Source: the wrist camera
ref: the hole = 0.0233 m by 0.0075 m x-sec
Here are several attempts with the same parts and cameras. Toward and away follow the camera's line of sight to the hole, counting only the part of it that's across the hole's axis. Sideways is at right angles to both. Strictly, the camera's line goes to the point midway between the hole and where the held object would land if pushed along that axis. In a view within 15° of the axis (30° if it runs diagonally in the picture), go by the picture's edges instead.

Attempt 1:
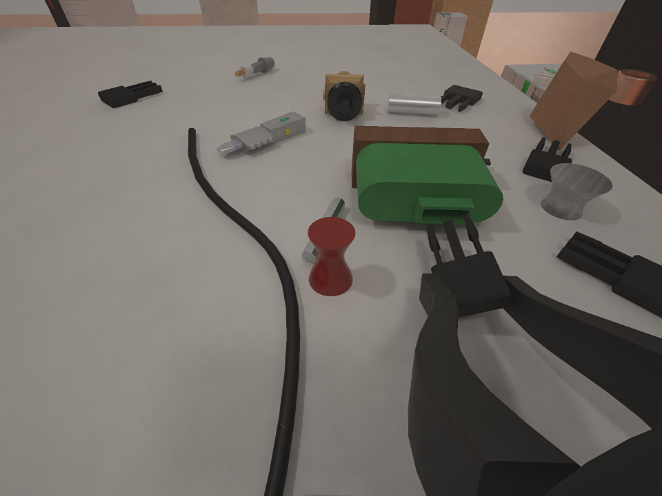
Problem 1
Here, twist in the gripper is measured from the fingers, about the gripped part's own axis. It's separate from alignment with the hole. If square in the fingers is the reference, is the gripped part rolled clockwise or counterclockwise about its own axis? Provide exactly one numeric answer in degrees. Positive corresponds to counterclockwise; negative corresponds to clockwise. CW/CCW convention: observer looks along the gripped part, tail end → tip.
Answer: 26
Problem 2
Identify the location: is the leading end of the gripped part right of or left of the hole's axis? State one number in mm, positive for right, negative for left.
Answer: 0.0
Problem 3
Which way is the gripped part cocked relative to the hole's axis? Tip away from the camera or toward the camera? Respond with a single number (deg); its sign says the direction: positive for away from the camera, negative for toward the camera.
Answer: 0
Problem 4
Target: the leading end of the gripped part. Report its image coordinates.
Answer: [448, 224]
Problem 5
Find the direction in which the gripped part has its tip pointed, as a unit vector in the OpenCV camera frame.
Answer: [0.03, -0.71, 0.71]

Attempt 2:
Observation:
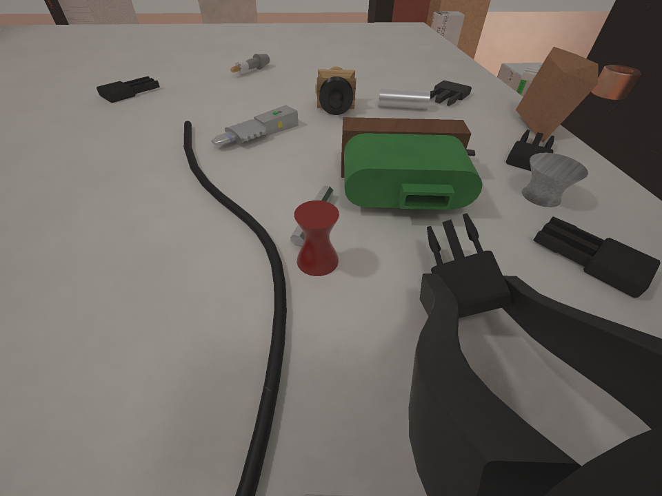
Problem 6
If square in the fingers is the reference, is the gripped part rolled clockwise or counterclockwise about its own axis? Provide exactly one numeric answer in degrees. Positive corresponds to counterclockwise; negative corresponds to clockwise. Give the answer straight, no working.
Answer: 29
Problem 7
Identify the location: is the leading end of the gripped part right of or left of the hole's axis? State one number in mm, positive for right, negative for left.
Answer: 6.3
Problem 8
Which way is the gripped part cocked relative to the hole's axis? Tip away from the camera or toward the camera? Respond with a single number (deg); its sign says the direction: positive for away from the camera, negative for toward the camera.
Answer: 0
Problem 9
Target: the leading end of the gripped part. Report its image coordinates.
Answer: [448, 224]
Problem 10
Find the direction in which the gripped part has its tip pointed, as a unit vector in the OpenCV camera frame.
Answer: [0.03, -0.71, 0.71]
